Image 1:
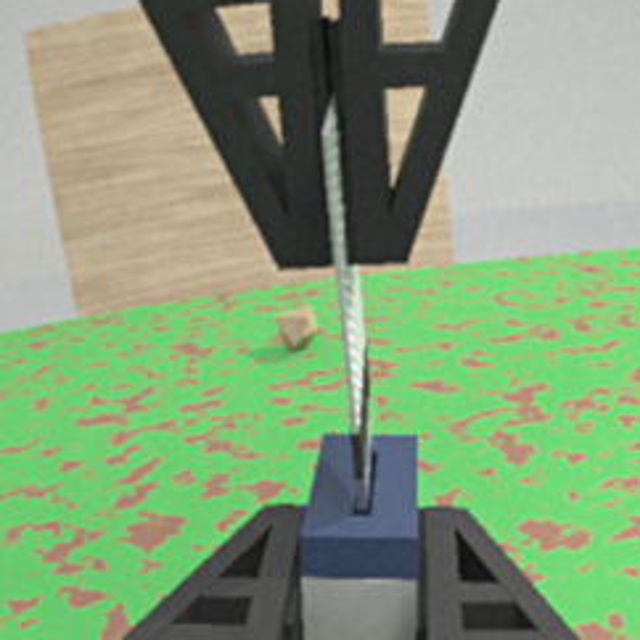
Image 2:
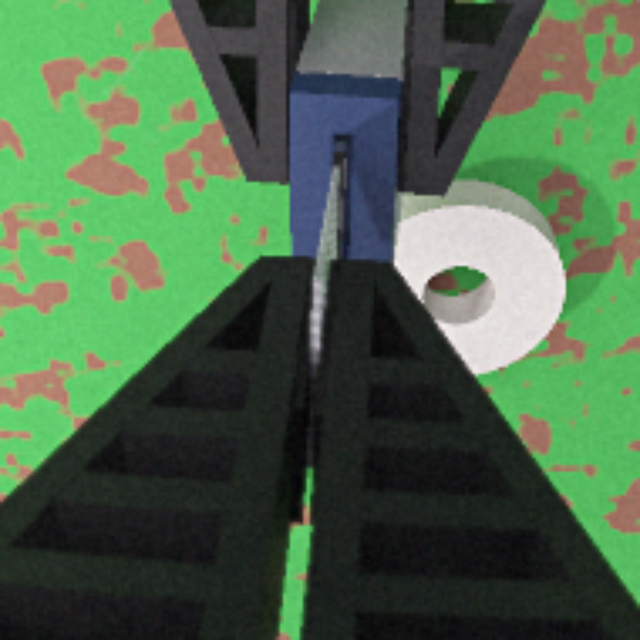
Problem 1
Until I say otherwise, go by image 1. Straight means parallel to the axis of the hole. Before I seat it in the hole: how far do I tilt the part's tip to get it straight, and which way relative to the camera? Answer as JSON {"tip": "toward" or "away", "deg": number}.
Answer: {"tip": "toward", "deg": 15}
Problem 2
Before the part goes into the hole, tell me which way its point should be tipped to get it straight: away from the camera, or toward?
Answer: Toward
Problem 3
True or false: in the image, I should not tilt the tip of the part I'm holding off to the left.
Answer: False
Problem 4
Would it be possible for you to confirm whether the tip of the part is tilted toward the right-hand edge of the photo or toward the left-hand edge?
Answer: It is tilted toward the right-hand edge.
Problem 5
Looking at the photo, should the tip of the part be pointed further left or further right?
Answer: It should be pointed further left.
